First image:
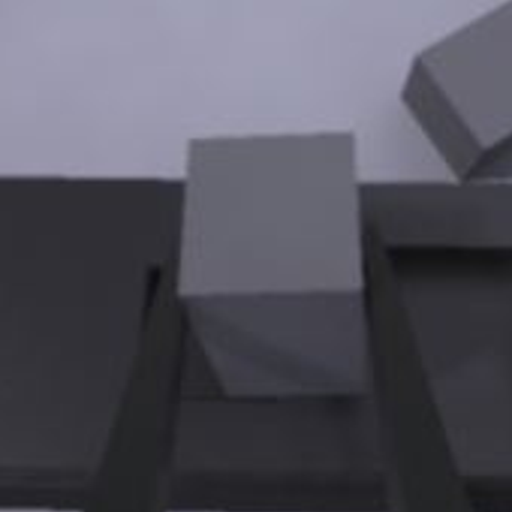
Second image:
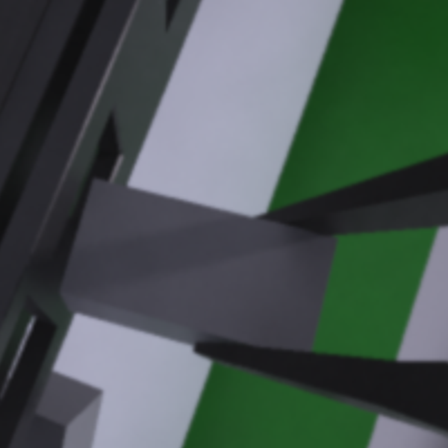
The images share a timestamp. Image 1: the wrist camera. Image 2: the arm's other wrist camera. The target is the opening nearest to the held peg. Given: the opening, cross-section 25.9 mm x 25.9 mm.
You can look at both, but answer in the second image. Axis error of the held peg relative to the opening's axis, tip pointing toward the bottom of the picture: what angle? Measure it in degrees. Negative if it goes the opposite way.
4

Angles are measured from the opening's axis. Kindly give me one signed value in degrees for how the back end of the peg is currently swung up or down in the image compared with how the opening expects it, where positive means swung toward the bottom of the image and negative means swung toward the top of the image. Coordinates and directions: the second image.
-4°

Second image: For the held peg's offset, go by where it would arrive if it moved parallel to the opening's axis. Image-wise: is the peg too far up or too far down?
Too far down

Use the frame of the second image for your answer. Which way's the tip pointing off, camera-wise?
Toward the camera.

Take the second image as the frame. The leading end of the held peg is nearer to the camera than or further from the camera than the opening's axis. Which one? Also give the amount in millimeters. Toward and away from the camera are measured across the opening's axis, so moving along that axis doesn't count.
Nearer, 5 mm

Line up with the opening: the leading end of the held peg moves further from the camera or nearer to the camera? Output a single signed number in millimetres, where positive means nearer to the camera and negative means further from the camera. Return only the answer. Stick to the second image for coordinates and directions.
-5
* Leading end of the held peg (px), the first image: x=295, y=328
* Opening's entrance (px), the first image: x=209, y=329
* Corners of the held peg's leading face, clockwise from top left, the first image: x=232, y=269, x=357, y=265, x=364, y=393, x=228, y=396
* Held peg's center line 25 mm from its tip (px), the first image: x=284, y=278
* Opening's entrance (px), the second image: x=98, y=181
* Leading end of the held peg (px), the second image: x=80, y=249
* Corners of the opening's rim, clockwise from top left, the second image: x=114, y=105, x=122, y=156, x=85, y=247, x=69, y=211
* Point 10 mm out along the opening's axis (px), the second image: x=139, y=194
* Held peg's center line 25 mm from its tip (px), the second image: x=189, y=278
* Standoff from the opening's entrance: 2 mm
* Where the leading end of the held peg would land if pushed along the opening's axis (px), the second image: x=71, y=246
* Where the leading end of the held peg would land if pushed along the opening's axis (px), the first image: x=295, y=331
